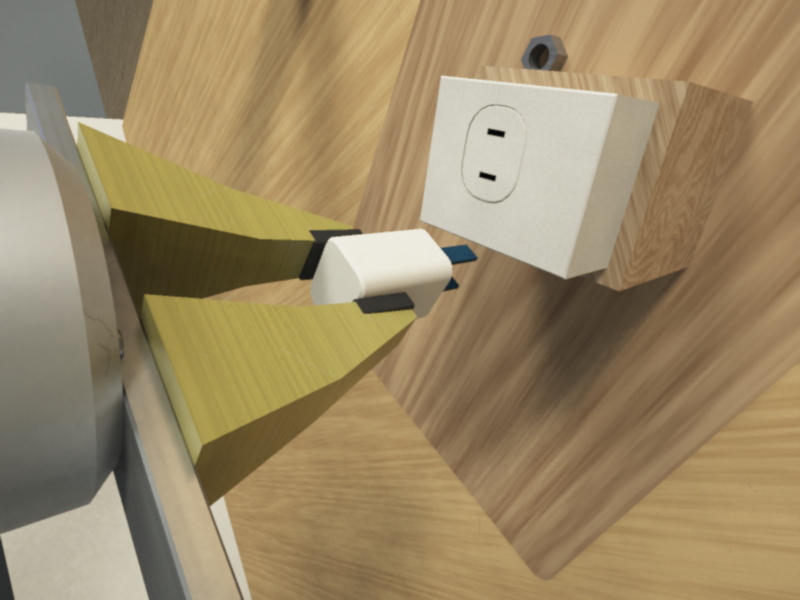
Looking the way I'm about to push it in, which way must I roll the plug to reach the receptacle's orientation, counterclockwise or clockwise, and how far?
Counterclockwise, 24°.
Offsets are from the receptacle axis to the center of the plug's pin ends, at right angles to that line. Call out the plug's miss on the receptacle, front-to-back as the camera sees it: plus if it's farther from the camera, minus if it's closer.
+12 mm
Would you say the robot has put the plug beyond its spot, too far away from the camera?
Yes
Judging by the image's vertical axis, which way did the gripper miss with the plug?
Down
